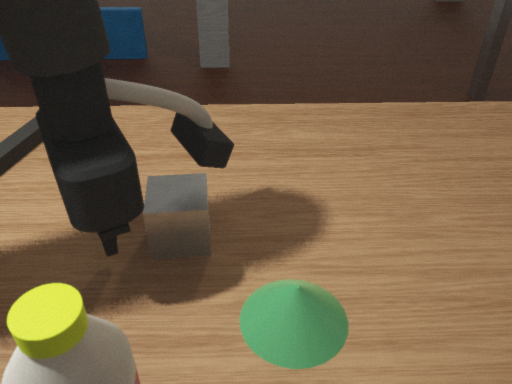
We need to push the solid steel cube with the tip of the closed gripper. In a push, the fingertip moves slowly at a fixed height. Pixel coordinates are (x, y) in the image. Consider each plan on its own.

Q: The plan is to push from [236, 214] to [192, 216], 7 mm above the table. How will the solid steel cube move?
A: It slides, and turns counterclockwise by about 30° (seen from above).

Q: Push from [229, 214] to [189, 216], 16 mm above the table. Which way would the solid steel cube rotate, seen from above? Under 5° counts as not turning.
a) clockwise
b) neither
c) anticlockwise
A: c

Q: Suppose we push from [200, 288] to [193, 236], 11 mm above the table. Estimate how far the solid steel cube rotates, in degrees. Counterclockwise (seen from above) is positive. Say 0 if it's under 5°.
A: 25

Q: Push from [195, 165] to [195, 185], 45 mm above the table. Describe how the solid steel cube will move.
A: It slides, and turns clockwise by about 10° (seen from above).

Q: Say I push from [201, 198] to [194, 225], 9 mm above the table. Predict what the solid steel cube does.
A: It slides, and turns clockwise by about 30° (seen from above).

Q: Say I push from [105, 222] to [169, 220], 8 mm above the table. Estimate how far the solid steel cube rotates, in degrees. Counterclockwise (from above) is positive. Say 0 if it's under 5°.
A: -17

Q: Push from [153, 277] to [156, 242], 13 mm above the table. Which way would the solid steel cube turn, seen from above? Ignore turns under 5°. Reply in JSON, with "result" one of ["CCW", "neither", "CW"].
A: {"result": "CW"}
